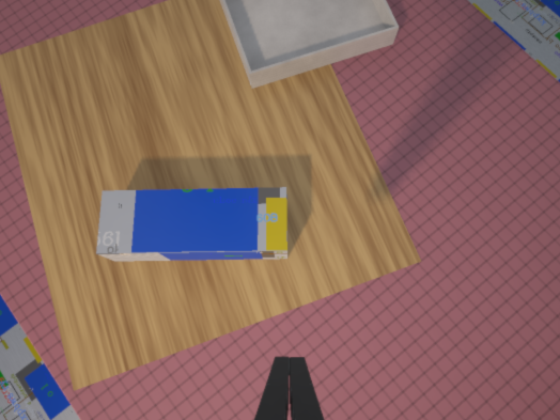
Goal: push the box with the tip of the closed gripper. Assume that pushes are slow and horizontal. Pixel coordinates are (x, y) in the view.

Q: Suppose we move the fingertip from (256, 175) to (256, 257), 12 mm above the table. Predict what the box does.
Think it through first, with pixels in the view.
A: In the view, it goes mostly down.
The center of mass is at (197, 225).
The push's line passes right of the center of mass.
Pushing down, right of the center of mass, turns it clockwise.
Answer: It slides, and turns clockwise by about 40° (seen from above).
